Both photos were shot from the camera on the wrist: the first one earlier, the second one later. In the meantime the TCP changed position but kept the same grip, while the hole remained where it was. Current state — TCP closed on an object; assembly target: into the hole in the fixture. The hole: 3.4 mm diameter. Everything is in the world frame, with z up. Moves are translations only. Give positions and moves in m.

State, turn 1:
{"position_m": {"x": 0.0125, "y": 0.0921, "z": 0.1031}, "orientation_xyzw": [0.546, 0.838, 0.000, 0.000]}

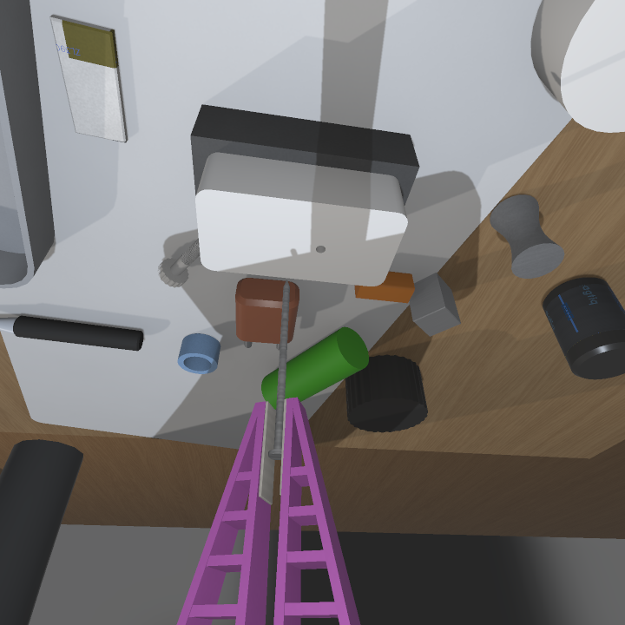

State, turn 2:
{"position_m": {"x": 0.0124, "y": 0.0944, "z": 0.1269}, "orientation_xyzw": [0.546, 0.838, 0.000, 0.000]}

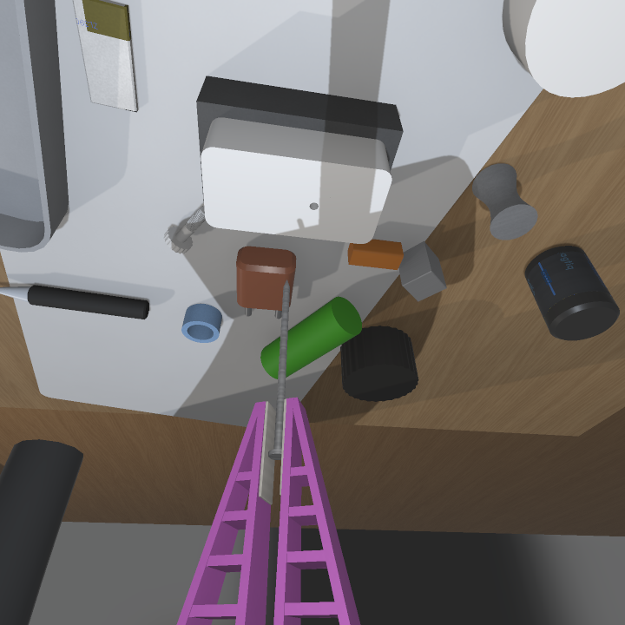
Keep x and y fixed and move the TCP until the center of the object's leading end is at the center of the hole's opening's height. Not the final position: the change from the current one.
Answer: {"x": 0.0000, "y": 0.0000, "z": -0.0426}
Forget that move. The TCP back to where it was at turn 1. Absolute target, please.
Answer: {"x": 0.0125, "y": 0.0921, "z": 0.1031}
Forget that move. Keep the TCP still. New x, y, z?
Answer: {"x": 0.0124, "y": 0.0944, "z": 0.1269}
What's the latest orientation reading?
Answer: [0.546, 0.838, 0.000, 0.000]
